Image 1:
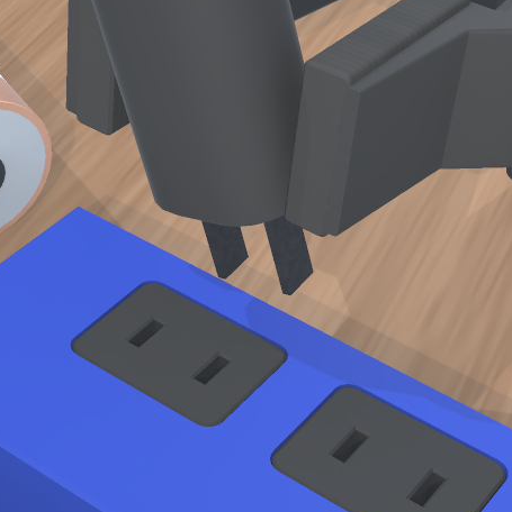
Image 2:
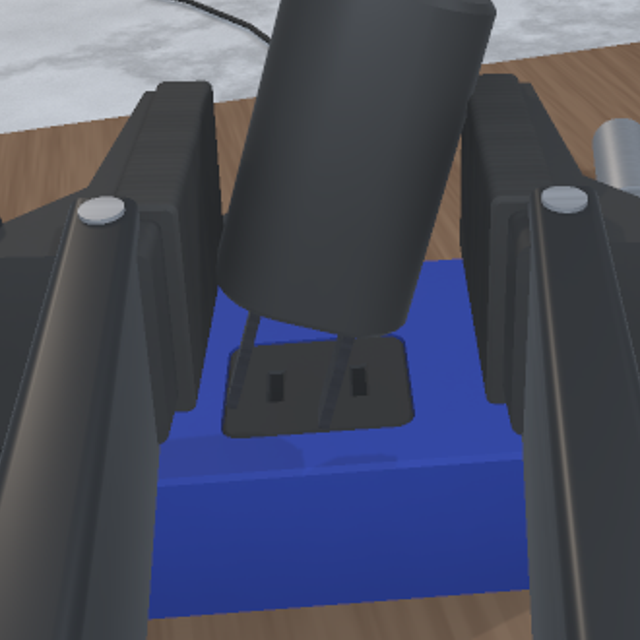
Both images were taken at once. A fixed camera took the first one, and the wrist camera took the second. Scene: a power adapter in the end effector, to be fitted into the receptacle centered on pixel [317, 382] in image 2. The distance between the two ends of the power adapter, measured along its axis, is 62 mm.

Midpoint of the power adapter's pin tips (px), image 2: [278, 408]
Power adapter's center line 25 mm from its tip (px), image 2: [322, 243]
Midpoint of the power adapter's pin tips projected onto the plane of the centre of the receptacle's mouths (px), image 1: [260, 314]
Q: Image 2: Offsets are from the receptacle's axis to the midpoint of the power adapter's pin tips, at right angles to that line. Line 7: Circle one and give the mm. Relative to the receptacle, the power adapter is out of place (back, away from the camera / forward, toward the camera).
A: Forward, toward the camera, 15.1 mm
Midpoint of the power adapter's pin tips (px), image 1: [265, 276]
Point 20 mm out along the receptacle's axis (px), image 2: [308, 269]
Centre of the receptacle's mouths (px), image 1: [178, 349]
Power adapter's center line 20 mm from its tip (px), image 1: [236, 171]
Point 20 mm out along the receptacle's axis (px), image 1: [188, 251]
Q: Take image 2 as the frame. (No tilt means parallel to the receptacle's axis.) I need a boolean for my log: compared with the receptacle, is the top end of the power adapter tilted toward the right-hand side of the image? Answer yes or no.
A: yes
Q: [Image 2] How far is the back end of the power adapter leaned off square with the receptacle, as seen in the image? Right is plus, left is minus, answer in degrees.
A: 18°
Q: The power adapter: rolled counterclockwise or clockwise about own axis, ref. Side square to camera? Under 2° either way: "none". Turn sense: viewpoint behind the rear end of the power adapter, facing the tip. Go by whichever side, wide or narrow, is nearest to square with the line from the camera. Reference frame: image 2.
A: Counterclockwise
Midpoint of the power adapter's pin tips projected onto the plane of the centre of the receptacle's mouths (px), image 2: [282, 454]
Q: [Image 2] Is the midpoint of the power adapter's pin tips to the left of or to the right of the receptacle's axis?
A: Left
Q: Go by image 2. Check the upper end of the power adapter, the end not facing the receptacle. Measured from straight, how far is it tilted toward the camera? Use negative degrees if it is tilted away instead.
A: -6°
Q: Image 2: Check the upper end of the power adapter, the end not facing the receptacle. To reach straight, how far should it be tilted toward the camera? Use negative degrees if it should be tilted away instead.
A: 6°
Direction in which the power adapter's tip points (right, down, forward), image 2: [-0.25, 0.94, 0.22]
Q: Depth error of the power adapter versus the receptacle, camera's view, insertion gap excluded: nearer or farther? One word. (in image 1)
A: farther
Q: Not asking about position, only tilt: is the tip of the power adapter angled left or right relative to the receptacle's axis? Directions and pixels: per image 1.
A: Right
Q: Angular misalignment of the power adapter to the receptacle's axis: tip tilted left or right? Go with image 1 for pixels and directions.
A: Right
